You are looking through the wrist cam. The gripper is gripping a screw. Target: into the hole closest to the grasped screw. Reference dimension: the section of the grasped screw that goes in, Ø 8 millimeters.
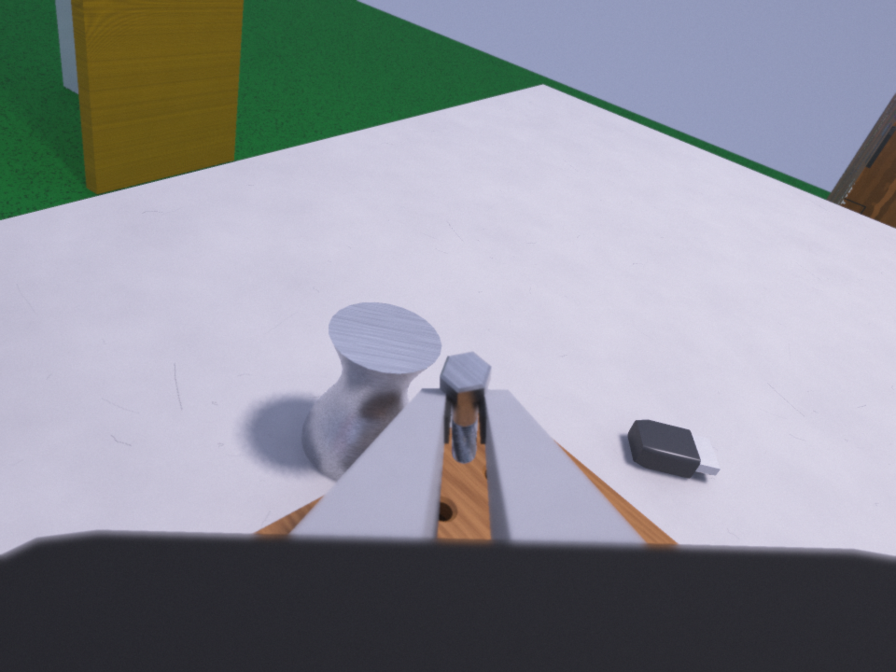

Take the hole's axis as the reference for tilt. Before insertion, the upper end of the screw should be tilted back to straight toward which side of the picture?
Right
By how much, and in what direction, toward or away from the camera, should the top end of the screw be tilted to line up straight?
19° away from the camera
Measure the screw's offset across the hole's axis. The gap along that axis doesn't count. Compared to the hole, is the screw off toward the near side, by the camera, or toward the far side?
Toward the far side, 0.9 mm.
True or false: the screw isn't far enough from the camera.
False
